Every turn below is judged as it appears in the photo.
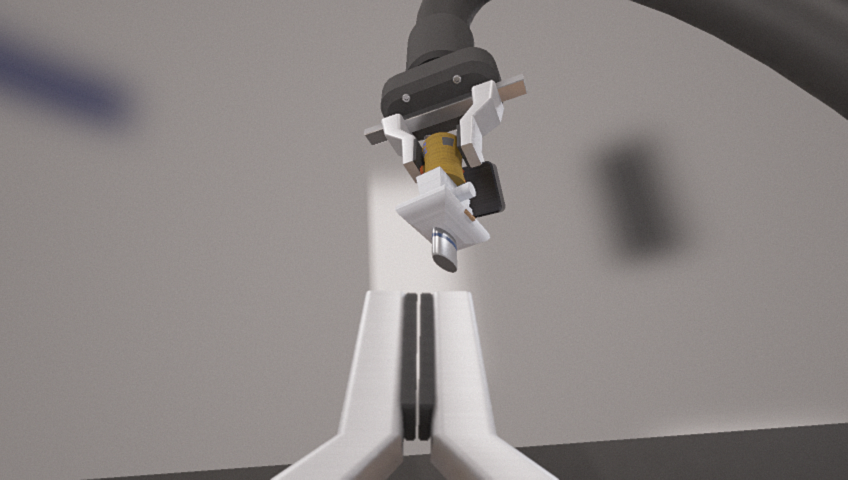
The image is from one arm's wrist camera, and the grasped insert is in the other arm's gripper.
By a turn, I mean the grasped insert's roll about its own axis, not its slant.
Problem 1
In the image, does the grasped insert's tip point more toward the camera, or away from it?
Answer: toward

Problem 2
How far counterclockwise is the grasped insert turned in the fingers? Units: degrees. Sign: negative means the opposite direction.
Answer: 10
